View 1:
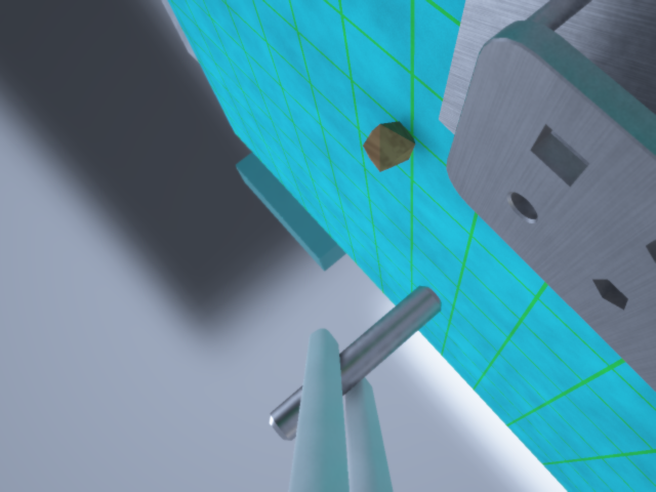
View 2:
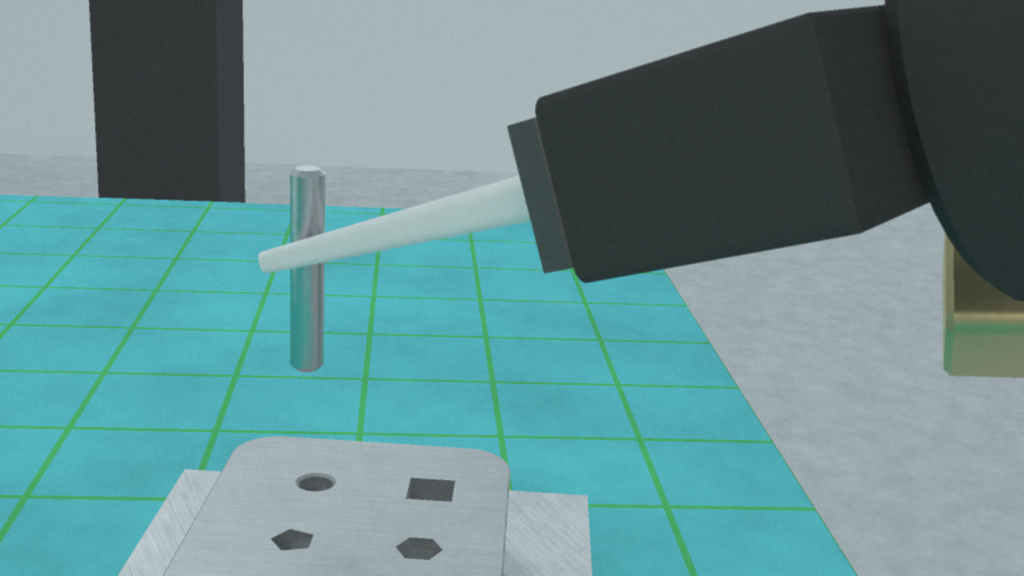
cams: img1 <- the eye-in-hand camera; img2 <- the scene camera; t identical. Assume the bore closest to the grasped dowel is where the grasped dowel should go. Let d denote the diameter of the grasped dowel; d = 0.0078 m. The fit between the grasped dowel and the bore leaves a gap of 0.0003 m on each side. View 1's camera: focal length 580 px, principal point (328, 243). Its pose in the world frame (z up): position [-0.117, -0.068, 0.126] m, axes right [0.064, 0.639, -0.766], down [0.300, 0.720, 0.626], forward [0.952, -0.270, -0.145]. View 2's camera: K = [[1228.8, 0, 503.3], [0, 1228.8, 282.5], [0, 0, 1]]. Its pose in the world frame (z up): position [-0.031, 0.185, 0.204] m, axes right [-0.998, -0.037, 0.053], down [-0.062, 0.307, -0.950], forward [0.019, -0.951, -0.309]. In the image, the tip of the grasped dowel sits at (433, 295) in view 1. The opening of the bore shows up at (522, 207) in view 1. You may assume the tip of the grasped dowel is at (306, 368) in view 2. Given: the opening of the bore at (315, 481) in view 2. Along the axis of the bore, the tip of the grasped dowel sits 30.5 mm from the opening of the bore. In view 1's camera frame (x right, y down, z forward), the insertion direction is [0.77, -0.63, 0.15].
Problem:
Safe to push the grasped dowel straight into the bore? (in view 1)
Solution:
Not yet. Shift the grasped dowel 2.0 mm up in the image and 1.8 mm towards the camera. Then push it straight in.
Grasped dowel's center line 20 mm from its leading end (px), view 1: (369, 350)
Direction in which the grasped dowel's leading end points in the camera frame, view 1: [0.77, -0.63, 0.15]
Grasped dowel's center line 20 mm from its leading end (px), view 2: (307, 287)
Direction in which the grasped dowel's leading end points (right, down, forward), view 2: [-0.05, 0.95, 0.31]
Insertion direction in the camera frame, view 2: [-0.05, 0.95, 0.31]
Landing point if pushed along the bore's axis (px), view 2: (306, 484)
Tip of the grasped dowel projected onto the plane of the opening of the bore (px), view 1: (525, 215)
